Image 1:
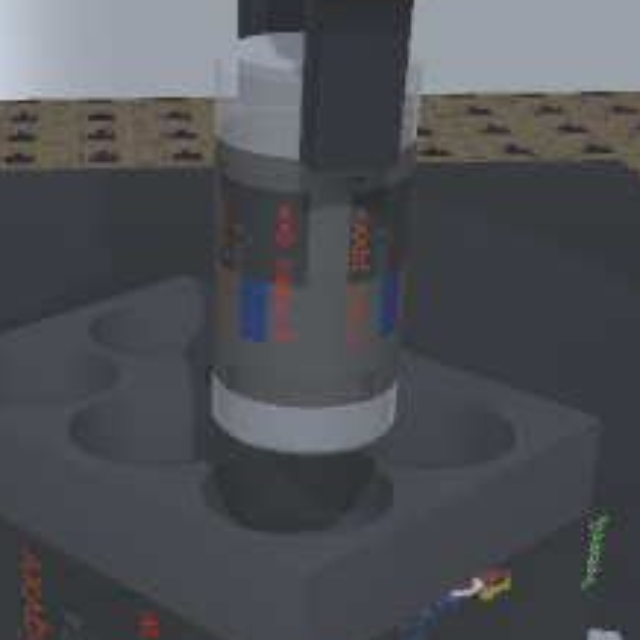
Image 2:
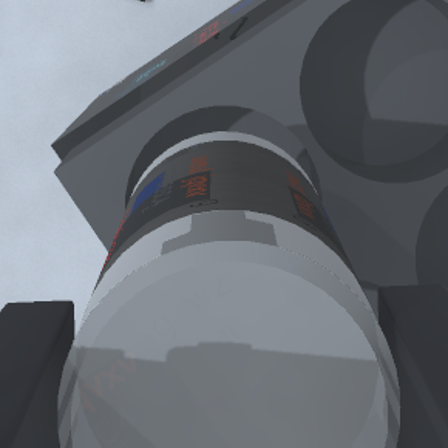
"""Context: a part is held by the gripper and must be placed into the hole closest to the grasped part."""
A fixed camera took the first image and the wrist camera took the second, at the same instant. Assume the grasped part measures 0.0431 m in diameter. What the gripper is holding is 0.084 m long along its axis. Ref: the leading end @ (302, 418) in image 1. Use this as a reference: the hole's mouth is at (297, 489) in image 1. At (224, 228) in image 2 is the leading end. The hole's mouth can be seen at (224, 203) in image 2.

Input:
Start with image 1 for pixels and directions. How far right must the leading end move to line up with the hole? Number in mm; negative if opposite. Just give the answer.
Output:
-0.6
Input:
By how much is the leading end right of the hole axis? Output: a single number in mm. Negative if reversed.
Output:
0.6
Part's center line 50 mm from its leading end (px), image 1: (312, 210)
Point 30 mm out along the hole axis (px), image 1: (302, 375)
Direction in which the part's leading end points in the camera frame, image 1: [-0.01, 0.86, 0.52]
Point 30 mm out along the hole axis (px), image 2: (226, 240)
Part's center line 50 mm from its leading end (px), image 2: (227, 315)
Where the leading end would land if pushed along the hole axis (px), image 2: (222, 206)
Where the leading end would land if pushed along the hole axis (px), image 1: (299, 490)
